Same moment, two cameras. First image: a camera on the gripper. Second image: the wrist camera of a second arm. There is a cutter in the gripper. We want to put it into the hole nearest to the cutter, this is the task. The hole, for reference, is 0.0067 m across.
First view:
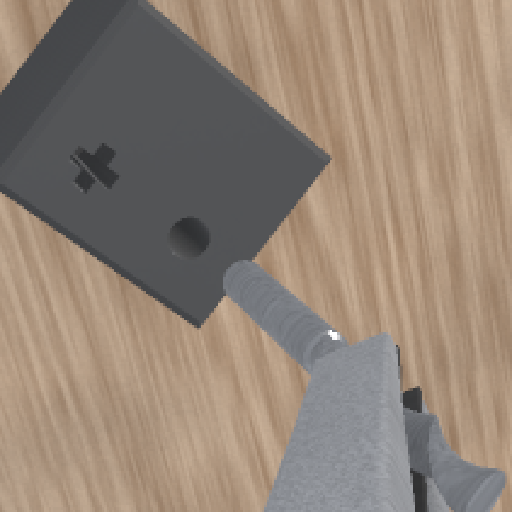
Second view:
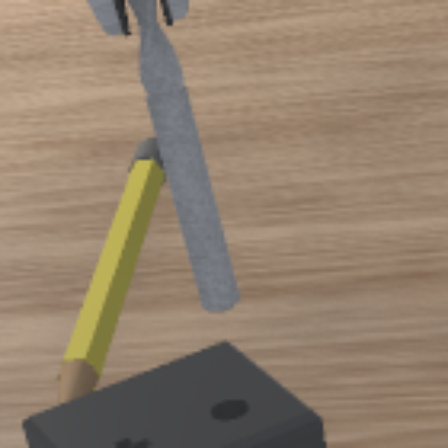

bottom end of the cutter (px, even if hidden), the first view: [242, 280]
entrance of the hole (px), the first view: [189, 238]
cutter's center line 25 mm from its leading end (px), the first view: [300, 332]
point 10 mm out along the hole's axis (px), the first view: [209, 258]
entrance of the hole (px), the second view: [229, 409]
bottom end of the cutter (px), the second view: [221, 304]
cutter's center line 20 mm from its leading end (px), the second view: [191, 187]
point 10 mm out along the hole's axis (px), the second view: [219, 356]
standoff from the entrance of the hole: 18.0 mm
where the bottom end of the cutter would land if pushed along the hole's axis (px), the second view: [240, 402]
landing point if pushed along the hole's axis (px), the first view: [204, 242]
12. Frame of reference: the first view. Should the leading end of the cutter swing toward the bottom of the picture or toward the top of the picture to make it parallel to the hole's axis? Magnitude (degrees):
up, 3 degrees
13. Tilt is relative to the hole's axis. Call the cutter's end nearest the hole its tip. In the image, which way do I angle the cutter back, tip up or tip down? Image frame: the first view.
Tip up
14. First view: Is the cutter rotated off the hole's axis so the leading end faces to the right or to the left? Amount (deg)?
right, 2 degrees
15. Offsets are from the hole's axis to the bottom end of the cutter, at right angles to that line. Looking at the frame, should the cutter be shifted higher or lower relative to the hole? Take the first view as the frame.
Higher
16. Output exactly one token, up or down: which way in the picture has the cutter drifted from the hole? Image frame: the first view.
down
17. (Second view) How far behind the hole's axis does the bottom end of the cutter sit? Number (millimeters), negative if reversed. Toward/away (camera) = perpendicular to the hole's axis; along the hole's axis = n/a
1.6
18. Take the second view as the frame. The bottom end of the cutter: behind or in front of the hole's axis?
behind
